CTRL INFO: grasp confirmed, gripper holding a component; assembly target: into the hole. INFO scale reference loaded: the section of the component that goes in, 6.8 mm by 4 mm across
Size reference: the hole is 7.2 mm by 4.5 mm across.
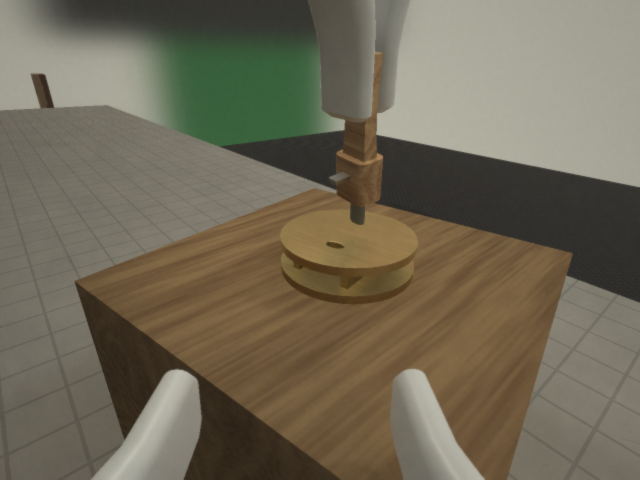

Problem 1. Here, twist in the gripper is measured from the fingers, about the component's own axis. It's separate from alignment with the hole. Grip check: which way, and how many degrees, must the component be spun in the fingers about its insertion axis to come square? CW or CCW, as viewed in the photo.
CCW 12°
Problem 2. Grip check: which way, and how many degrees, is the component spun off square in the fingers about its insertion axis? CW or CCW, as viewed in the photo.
CW 12°
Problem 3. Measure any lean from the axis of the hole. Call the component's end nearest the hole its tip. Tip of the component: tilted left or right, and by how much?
Right by 2°
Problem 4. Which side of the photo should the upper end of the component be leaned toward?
The right.
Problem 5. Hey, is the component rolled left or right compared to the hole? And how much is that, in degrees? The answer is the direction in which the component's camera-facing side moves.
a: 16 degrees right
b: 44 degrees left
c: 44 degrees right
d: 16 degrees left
d
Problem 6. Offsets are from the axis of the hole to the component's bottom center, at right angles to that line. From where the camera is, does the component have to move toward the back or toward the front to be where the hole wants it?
front
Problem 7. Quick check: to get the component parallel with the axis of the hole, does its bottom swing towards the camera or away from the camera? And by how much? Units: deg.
towards, 11 degrees
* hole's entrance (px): [334, 244]
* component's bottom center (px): [357, 220]
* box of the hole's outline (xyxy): [325, 241, 343, 248]
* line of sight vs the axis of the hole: 64 degrees
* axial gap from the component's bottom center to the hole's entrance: 5 mm
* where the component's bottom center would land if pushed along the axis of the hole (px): [356, 234]
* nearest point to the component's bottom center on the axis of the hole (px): [335, 230]
